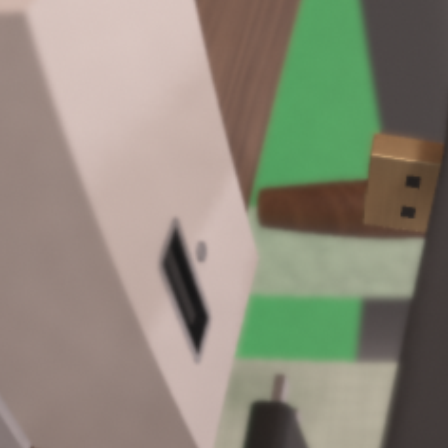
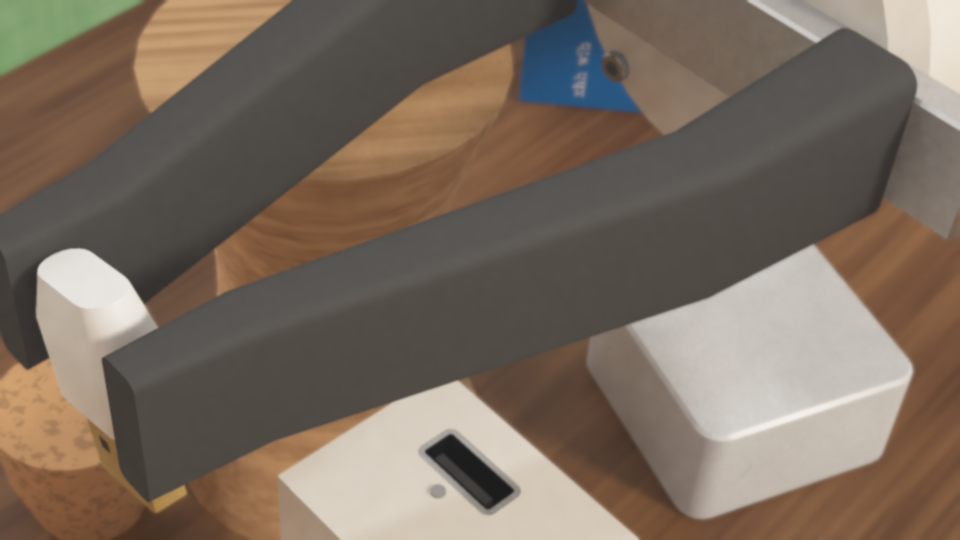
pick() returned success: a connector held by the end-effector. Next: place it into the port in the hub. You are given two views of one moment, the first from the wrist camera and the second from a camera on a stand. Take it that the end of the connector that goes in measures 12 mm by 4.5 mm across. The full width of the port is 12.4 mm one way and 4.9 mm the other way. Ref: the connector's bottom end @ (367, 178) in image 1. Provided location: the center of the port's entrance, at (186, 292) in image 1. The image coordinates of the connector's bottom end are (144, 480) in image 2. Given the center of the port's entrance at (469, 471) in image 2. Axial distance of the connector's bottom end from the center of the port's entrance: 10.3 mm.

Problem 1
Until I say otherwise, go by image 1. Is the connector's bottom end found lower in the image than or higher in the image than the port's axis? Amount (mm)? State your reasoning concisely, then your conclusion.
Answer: Tip at (367, 178), port at (186, 292)
Gap along the axis ≈ 10.3 mm
Pushed straight in, it lands at (288, 178)
Its miss has a component of 114.2 px up in the image
Scale that way ≈ 9.21 px/mm
Offset = 114.2 / 9.21 = 12.4 mm
=> Higher, 12.4 mm

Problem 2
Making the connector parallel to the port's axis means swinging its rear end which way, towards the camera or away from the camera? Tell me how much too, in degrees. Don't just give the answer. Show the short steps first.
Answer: If it were straight, the connector would be seen about 80° from end-on
It's seen about 89° from end-on
Its rear end leans 89 - 80 = 9° away from the camera, so its tip points towards the camera
=> Towards, 9°

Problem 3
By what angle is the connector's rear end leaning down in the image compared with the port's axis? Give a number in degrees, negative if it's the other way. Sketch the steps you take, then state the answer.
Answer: Tip at (367, 178)
10 mm back along its center line: (445, 190)
If it were straight, that would be at (445, 177)
The difference has a component of 11.9 px down in the image
At about 7.88 px/mm, that's 11.9 / 7.88 = 1.5 mm
Its rear end leans asin(1.5 / 10) = 9° that way, so its tip points up in the image
=> 9

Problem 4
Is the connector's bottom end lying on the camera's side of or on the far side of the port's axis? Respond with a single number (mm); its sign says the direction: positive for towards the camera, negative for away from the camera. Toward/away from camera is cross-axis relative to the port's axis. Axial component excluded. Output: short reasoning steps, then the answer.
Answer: Image 1: tip at (367, 178), port at (186, 292)
Image 2: tip at (144, 480), port at (469, 471)
Let g be the gap along the axis, d the offset away from image 1's camera, and s the offset downward in image 1
s ≈ -12.4 mm
In image 1 it looks 22.5 mm out along the axis: 0.94 g + 0.34 d + 0.03 s = 22.5
In image 2 it looks -37.9 mm across the axis (right is positive): -1.0 d - 0.03 s = -37.9
Solving: g = 10.5 mm, d = 38.3 mm
=> -38.3
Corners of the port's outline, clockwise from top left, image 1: (175, 223), (208, 317), (197, 357), (160, 264)
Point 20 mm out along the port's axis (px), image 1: (407, 298)
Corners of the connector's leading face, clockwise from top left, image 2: (101, 467), (133, 448), (188, 495), (155, 515)
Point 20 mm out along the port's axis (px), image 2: (477, 367)
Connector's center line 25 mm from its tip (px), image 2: (93, 312)
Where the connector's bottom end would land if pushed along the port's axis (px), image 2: (151, 532)

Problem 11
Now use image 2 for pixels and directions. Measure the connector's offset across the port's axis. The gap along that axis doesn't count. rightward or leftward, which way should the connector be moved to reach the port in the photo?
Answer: rightward

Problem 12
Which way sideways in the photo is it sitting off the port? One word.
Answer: left
